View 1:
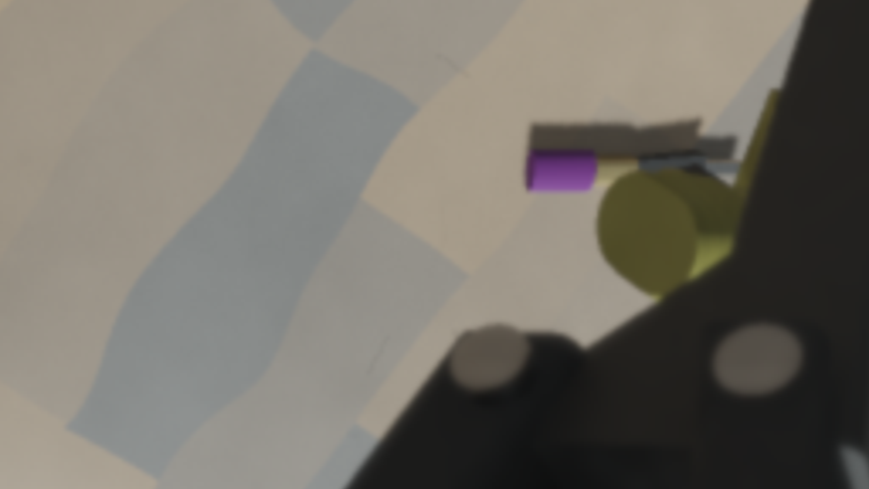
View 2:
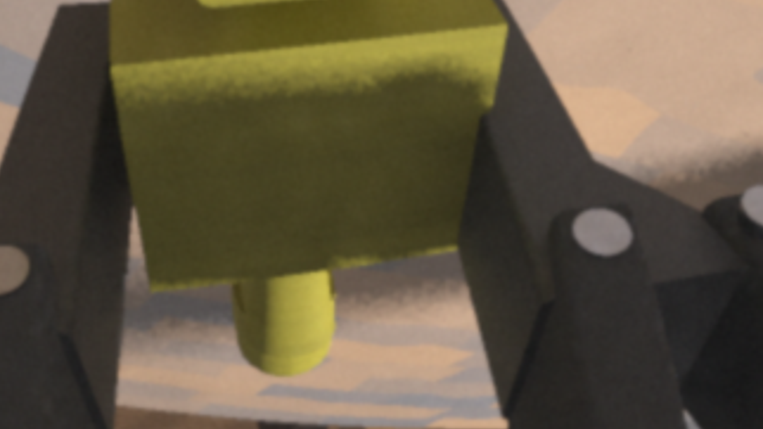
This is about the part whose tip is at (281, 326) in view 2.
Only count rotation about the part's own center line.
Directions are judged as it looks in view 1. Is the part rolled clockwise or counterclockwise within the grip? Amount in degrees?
6.3 deg clockwise
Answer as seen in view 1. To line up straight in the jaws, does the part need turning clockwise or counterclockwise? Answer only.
Counterclockwise
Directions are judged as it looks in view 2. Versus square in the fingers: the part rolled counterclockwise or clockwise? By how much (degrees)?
6.3 deg counterclockwise
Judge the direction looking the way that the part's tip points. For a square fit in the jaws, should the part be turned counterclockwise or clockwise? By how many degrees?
6.3 deg clockwise
